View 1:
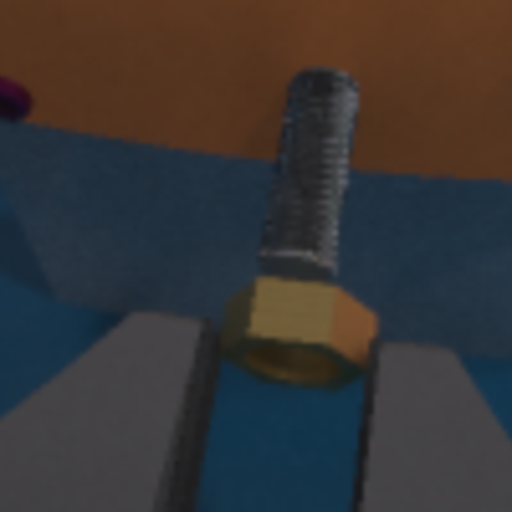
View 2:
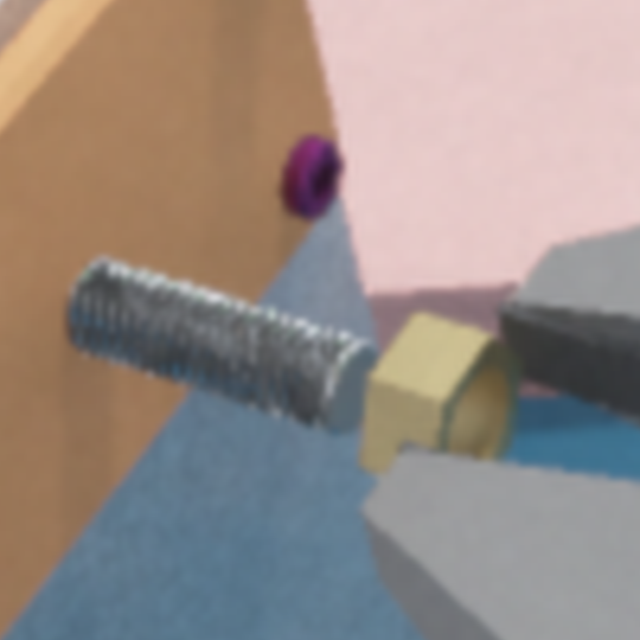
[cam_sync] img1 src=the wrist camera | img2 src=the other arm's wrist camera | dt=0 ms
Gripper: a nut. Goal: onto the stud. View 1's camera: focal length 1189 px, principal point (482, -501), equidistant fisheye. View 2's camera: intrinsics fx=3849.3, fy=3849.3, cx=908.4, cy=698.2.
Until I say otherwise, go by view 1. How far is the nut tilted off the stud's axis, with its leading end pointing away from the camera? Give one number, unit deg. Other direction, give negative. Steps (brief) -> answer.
If it were straight, the nut would be seen about 66° from end-on
It's seen about 66° from end-on
Its back end leans 66 - 66 = 0°
=> 0

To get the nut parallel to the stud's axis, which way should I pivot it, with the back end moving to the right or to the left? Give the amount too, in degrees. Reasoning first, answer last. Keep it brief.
Leading end at (301, 305)
10 mm back along its center line: (284, 424)
If it were straight, that would be at (284, 424)
The difference has a component of 0.0 px to the right
At about 14.6 px/mm, that's 0.0 / 14.6 = 0.0 mm
Its back end leans asin(0.0 / 10) = 0° that way
=> 0°

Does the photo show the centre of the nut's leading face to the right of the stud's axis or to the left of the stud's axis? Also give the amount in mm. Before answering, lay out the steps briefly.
Leading end at (301, 305), stud at (295, 271)
Gap along the axis ≈ 2.7 mm
Pushed straight on, it lands at (306, 275)
Its miss has a component of 11.7 px to the right
Scale that way ≈ 13.45 px/mm
Offset = 11.7 / 13.45 = 0.9 mm
=> Right, 0.9 mm

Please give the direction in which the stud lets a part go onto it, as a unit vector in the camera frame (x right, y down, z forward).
[0.04, -0.44, 0.90]

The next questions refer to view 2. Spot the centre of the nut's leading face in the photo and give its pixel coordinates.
(402, 399)

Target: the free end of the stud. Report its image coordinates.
(354, 390)

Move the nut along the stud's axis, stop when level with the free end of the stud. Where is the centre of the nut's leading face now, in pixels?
(362, 386)
